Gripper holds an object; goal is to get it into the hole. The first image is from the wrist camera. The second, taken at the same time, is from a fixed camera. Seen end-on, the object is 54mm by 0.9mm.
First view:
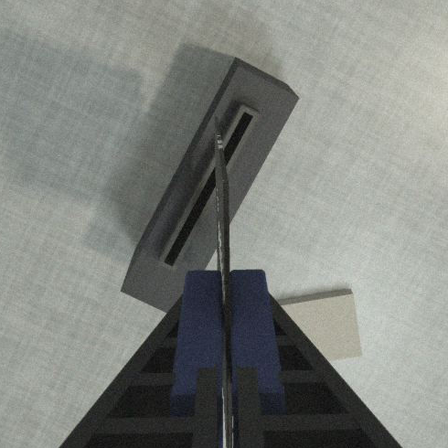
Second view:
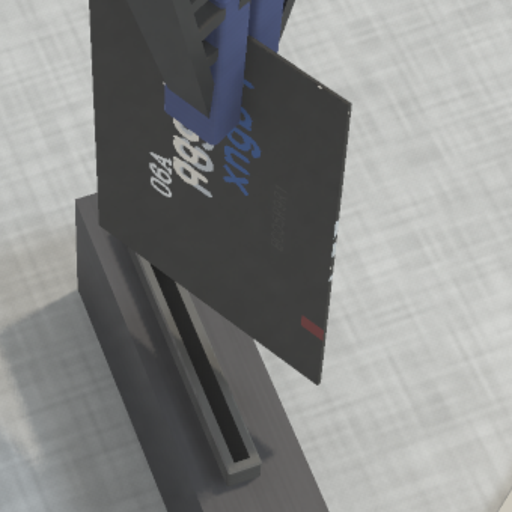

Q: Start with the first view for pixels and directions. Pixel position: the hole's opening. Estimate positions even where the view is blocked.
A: (207, 191)

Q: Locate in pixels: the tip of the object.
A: (217, 204)

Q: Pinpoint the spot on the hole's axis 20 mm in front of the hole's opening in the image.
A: (205, 211)

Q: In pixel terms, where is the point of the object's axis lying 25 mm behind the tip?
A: (219, 229)

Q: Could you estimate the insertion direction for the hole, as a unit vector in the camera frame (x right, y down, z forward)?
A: [-0.01, -0.21, 0.98]

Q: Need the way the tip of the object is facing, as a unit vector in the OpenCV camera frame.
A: [-0.04, -0.16, 0.99]

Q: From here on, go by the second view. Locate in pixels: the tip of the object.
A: (207, 302)

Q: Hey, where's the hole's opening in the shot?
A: (188, 334)

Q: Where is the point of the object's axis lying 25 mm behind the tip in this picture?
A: (209, 229)

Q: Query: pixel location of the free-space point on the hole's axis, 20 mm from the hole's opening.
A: (191, 283)

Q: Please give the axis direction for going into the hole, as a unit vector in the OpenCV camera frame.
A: [0.04, 0.48, 0.88]

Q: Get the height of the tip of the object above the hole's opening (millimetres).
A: 10.0

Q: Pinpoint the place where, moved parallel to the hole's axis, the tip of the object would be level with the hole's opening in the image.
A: (205, 327)

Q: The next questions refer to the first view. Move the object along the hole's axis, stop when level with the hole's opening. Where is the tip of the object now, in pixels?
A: (217, 195)

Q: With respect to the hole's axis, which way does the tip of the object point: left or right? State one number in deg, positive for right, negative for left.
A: -1

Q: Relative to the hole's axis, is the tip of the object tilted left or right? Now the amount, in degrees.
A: 1° left

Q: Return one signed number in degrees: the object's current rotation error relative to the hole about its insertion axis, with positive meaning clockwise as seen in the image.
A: -28

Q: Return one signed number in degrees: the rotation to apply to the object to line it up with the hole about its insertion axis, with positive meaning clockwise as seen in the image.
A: 28

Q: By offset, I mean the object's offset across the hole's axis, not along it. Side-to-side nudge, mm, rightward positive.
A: -3.3 mm

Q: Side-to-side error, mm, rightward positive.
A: 3.3 mm

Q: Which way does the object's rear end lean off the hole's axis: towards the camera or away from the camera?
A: towards

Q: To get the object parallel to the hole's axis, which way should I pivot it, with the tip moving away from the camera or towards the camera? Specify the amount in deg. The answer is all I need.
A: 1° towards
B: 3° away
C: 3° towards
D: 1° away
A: C

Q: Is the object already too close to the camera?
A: No

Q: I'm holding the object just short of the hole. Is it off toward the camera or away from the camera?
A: It's off away from the camera.

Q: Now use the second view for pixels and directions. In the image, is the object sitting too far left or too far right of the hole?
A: Right

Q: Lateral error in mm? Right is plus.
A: 3.1 mm
